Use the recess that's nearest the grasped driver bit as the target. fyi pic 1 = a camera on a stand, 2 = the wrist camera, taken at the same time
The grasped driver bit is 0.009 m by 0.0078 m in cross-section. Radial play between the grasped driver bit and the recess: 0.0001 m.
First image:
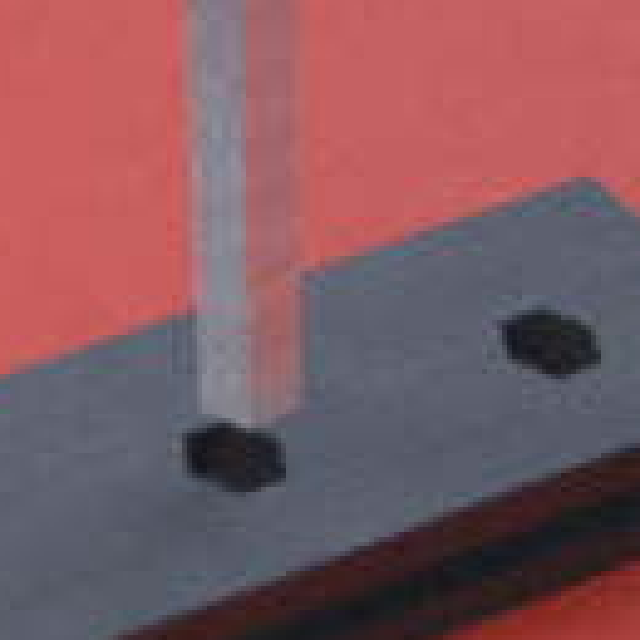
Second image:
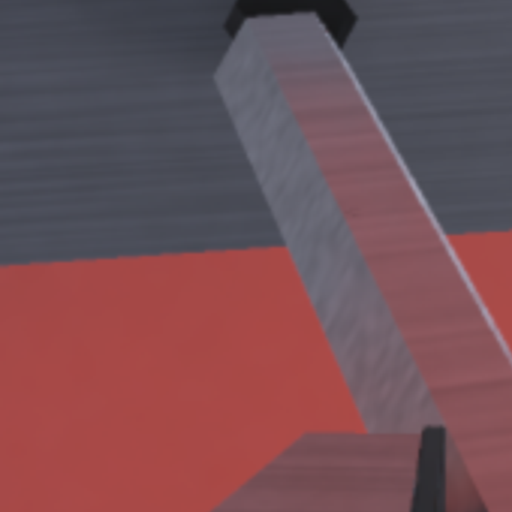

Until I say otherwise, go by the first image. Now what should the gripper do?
Swing the grasped driver bit's tail end 9.4° right and 9.9° away from the camera, pivoting on its tip. Turn it 3.9° counterclockwise, as seen from its tail end. Move the grasped driver bit 0.7 mm towards the camera. Then slide it straight in.
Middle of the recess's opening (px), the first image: [234, 457]
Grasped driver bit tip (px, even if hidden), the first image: [248, 391]
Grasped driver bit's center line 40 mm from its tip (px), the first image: [241, 31]
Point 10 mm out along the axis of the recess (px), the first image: [256, 366]
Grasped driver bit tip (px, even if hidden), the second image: [279, 67]
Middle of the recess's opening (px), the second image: [290, 22]
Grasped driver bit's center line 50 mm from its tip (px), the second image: [456, 421]
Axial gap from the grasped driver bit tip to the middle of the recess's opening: 6.7 mm
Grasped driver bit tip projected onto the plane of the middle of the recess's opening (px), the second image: [286, 30]
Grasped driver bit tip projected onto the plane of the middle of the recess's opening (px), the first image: [234, 451]

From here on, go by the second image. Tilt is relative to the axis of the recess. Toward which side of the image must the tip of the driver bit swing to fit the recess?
Right

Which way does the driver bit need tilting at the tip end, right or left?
Right
